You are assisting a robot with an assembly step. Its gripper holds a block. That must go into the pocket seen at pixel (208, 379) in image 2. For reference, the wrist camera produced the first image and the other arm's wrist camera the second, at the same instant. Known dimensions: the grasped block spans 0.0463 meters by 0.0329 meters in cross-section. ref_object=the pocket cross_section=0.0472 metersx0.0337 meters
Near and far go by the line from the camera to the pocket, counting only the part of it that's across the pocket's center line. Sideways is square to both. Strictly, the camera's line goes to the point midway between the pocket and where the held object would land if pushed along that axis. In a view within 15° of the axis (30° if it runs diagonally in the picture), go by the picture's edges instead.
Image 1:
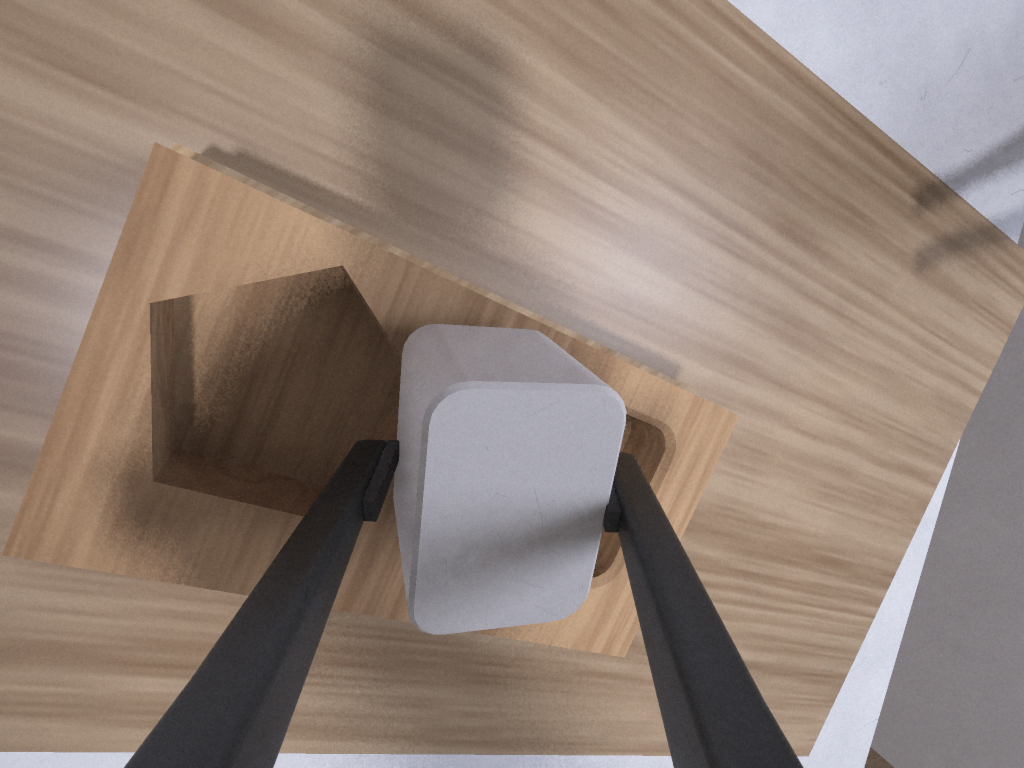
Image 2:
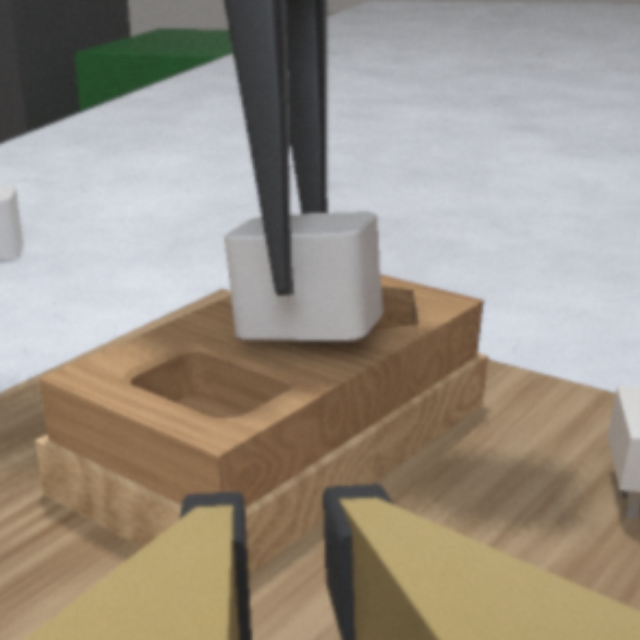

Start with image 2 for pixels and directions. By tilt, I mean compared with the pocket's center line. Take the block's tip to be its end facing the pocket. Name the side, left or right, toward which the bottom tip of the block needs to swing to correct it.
left

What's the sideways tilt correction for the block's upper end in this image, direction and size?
Right, 5.4°

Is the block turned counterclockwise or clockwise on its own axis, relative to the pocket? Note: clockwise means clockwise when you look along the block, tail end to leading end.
counterclockwise

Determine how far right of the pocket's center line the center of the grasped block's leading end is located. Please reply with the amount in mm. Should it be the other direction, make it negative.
34.2

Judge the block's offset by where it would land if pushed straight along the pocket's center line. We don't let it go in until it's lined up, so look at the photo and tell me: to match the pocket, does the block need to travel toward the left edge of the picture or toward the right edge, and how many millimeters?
Toward the left edge, 34.2 mm

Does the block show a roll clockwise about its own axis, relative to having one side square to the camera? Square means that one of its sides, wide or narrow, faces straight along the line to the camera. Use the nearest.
yes

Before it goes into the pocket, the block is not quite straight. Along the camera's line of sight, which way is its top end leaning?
Away from the camera

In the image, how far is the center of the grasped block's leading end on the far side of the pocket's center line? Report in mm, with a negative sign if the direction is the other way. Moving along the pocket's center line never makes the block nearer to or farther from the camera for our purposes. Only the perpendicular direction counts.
27.6

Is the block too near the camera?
No
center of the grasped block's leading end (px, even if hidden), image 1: (472, 427)
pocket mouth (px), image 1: (595, 497)
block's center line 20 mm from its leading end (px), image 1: (494, 472)
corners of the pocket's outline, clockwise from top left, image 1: (581, 396), (677, 435), (607, 586), (506, 562)
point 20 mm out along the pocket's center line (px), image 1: (637, 533)
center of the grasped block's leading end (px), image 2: (309, 326)
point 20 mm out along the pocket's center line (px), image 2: (205, 321)
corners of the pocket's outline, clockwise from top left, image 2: (121, 377), (191, 344), (297, 381), (227, 419)
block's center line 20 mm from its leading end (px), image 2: (304, 269)
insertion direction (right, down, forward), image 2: [0.03, 0.86, 0.51]
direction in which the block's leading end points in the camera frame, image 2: [0.12, 0.90, 0.41]
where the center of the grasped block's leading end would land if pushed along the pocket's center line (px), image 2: (309, 342)
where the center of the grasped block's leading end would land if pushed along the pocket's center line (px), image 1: (464, 419)
